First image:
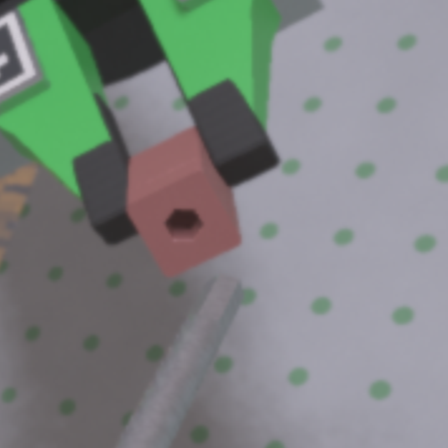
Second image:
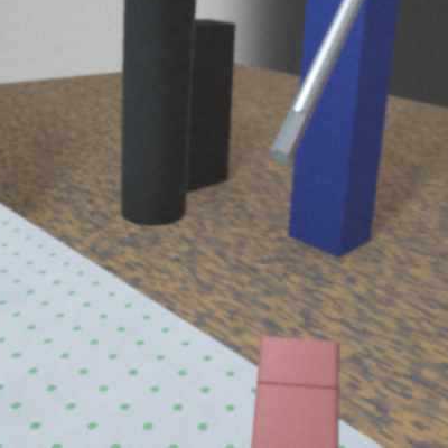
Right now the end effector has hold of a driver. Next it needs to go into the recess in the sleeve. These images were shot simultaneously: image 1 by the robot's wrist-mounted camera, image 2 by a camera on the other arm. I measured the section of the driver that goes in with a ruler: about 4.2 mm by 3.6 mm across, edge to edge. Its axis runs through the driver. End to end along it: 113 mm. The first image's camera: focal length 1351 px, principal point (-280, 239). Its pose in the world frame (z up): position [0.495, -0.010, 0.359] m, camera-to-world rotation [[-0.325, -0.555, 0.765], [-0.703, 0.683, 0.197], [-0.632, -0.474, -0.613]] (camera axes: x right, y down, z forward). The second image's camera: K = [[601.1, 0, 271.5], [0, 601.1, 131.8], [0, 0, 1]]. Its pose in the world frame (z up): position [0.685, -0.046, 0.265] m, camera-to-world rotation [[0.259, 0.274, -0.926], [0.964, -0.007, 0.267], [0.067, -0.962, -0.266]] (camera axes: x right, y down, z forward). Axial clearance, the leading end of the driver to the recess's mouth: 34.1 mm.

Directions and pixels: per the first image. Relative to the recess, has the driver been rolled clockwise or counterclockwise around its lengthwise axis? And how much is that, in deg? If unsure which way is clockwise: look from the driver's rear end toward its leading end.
14° clockwise
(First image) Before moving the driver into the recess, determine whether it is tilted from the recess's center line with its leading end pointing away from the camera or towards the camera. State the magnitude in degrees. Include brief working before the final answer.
Leading end at (225, 288)
20 mm back along its center line: (177, 381)
If it were straight, that would be at (236, 363)
The difference has a component of 17.4 px away from the camera
At about 9.53 px/mm, that's 17.4 / 9.53 = 1.8 mm
Its rear end leans asin(1.8 / 20) = 5° that way, so its leading end points towards the camera
Final answer: 5° towards
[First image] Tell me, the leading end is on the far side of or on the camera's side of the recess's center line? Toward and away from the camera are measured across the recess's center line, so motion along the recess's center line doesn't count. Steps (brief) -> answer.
The first image: leading end at (225, 288), recess at (183, 225)
The second image: leading end at (280, 157), recess at (299, 353)
Let g be the gap along the axis, d the offset away from the first image's camera, and s the offset to the right in the first image
s ≈ 4.0 mm
In the first image it looks 7.2 mm out along the axis: 0.32 g + 0.95 d - 0.03 s = 7.2
In the second image it looks 32.8 mm out along the axis: 0.94 g - 0.3 d - 0.12 s = 32.8
Solving: g = 34.2 mm, d = -3.8 mm
Final answer: camera's side
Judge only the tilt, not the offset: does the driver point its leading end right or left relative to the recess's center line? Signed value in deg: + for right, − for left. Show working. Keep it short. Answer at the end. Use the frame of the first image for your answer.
Leading end at (225, 288)
20 mm back along its center line: (177, 381)
If it were straight, that would be at (236, 363)
The difference has a component of 60.5 px left
At about 11.0 px/mm, that's 60.5 / 11.0 = 5.5 mm
Its rear end leans asin(5.5 / 20) = 16° that way, so its leading end points right
Final answer: +16
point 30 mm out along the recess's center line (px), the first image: (189, 308)
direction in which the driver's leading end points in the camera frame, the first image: [0.52, -0.42, 0.75]
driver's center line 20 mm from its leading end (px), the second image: (315, 81)
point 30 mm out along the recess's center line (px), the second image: (307, 184)
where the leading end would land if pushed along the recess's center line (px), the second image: (264, 346)
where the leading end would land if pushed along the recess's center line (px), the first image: (213, 196)
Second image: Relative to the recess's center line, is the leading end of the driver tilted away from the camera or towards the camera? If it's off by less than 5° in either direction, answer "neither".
neither
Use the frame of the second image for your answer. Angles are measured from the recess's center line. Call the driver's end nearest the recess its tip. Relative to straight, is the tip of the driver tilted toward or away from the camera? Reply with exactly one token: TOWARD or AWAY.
AWAY
